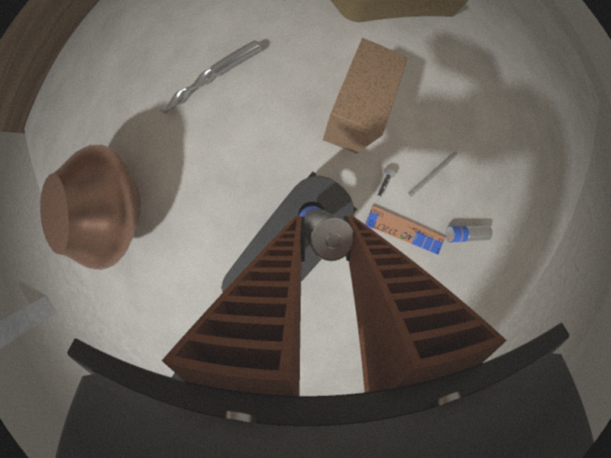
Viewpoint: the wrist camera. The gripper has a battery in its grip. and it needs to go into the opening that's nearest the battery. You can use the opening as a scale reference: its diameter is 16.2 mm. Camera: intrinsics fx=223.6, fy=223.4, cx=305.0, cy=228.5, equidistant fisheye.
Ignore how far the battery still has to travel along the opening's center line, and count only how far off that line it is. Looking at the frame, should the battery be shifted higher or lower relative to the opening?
Higher
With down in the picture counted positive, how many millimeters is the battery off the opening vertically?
1.0 mm
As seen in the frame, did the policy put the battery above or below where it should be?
Below
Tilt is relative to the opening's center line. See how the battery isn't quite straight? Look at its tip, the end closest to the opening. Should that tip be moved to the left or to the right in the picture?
Right
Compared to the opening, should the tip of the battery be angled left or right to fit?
Right.
